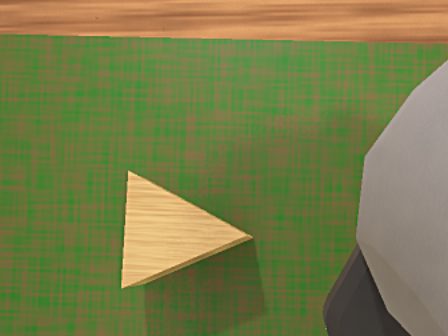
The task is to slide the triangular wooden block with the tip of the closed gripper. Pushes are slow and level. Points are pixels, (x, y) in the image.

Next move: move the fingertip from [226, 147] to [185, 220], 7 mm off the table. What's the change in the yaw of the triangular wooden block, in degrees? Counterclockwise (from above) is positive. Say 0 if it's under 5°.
0
